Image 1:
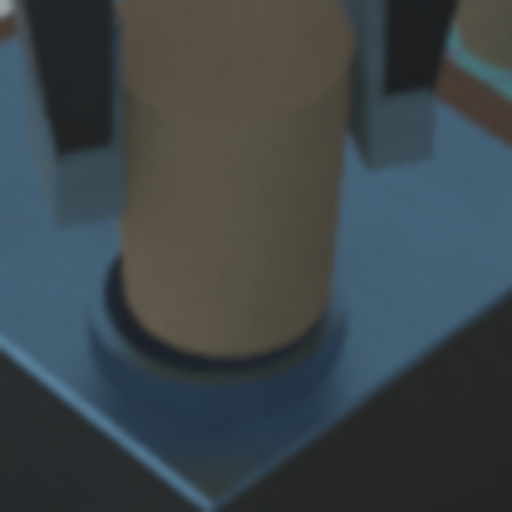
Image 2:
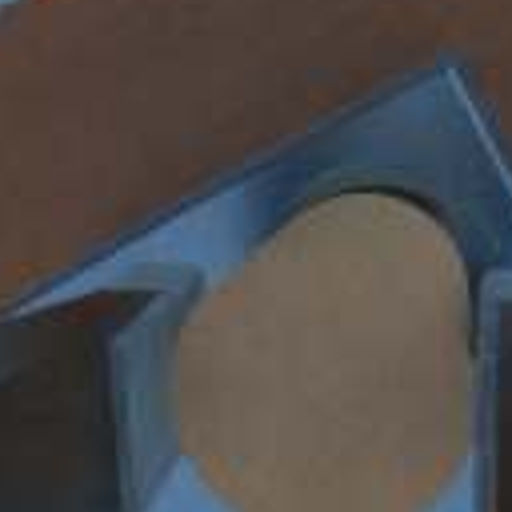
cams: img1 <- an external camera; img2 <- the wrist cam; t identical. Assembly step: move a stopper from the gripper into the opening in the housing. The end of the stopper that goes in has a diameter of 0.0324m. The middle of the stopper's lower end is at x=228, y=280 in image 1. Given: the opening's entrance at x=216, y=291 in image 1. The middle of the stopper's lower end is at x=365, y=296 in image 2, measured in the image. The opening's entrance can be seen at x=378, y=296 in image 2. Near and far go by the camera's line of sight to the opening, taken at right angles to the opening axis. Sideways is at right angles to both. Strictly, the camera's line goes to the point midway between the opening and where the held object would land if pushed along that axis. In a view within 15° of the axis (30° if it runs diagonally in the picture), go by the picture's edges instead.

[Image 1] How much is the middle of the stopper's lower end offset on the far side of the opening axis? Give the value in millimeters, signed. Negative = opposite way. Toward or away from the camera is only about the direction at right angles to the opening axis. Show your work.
Image 1: leading end at x=228, y=280, opening at x=216, y=291
Image 2: leading end at x=365, y=296, opening at x=378, y=296
Let g be the gap along the axis, d the offset away from image 1's camera, and s the offset to the right in image 1
s ≈ 1.8 mm
In image 1 it looks 1.5 mm out along the axis: 0.73 g + 0.69 d = 1.5
In image 2 it looks 0.7 mm out along the axis: 0.28 g + 0.96 d + 0.09 s = 0.7
Solving: g = 2.1 mm, d = -0.1 mm
Answer: -0.1
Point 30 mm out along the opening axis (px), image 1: x=215, y=130
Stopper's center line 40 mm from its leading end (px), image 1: x=228, y=63
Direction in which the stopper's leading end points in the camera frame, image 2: [0.00, -0.27, 0.96]
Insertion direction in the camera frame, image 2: [0.00, -0.27, 0.96]
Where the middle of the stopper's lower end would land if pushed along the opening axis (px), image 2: x=366, y=292
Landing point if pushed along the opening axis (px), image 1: x=228, y=291

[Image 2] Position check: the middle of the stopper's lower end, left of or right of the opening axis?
Left

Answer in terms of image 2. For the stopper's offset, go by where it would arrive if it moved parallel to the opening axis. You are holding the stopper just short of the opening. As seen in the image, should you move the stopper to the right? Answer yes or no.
Yes
